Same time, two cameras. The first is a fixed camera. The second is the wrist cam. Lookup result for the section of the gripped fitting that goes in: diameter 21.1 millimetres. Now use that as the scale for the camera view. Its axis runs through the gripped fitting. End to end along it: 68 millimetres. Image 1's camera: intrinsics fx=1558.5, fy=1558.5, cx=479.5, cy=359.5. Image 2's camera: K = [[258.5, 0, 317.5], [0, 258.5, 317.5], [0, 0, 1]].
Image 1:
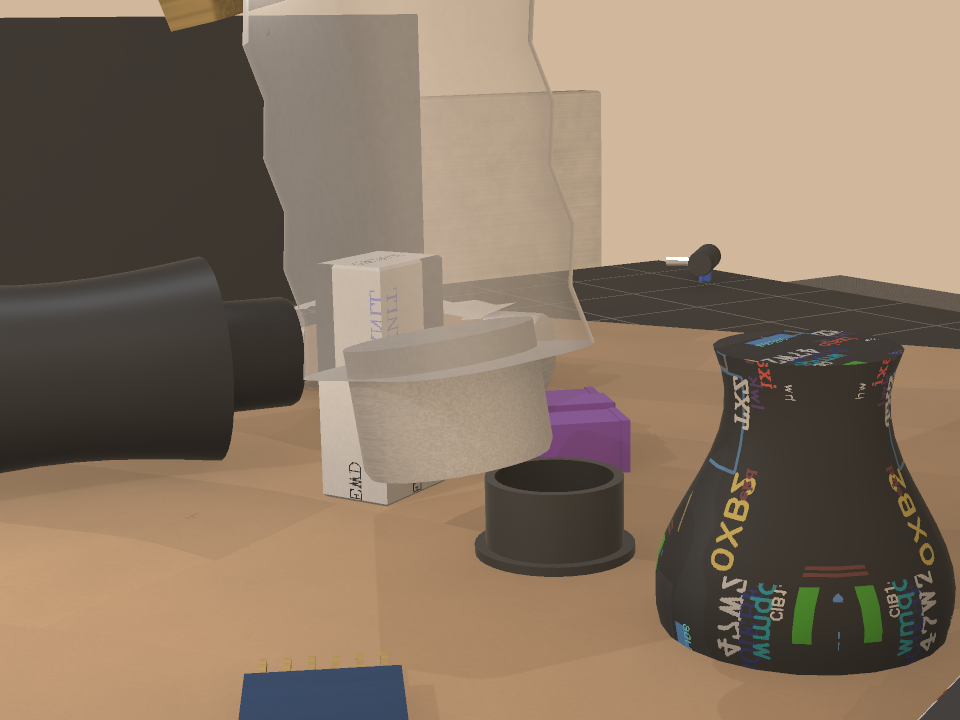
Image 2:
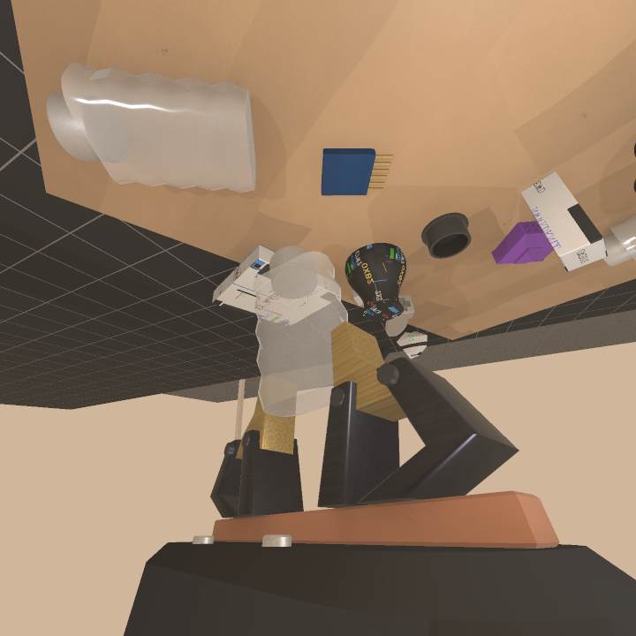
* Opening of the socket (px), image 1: (554, 475)
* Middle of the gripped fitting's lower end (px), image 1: (460, 461)
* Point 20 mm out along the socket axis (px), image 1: (553, 365)
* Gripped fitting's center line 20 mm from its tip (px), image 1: (429, 282)

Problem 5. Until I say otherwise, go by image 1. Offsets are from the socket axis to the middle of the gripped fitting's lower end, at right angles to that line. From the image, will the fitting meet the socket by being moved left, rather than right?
No
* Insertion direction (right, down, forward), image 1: [0.02, 0.98, 0.20]
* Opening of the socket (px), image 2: (449, 246)

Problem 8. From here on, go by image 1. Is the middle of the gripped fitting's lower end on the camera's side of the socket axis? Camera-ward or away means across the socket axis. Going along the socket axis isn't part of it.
Yes
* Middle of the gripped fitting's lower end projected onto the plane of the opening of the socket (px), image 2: (290, 216)

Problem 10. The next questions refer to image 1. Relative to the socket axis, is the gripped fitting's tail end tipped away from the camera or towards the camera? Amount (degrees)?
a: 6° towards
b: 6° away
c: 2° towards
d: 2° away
b

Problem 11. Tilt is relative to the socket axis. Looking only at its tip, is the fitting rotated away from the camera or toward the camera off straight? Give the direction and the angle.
Toward the camera, 6°
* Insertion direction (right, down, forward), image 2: [-0.05, -0.89, 0.45]
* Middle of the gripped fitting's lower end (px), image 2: (291, 262)
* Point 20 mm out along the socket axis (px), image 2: (458, 271)
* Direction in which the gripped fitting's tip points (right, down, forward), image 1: [0.17, 0.98, 0.10]
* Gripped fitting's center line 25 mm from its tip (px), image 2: (298, 302)

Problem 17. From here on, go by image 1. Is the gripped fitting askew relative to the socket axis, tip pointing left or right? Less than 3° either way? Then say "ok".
Right

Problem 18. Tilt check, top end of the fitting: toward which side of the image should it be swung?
Right
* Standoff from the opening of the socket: 0.031 m

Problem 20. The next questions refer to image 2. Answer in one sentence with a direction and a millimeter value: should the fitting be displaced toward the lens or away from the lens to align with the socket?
It should be displaced 61 mm away from the lens.

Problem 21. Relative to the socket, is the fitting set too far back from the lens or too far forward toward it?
Too far forward toward the lens, 61 mm.
